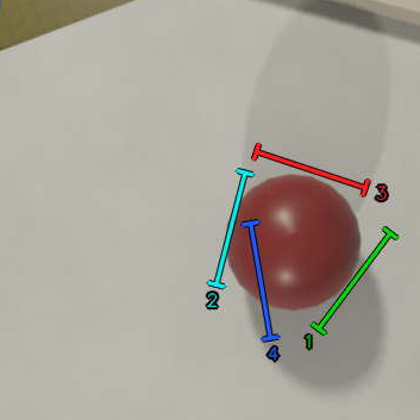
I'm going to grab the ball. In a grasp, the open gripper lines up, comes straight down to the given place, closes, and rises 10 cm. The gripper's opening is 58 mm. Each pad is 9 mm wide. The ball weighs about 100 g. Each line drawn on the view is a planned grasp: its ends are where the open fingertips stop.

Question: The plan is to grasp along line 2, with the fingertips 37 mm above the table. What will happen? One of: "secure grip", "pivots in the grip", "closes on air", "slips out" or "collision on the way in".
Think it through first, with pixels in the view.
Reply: Open fingertips: (216, 284) and (245, 172)
Way in: clear.
The fingers overlap it by 17 mm from their tips.
They meet a corner or a slope.
That's too steep for friction to hold.
Answer: slips out
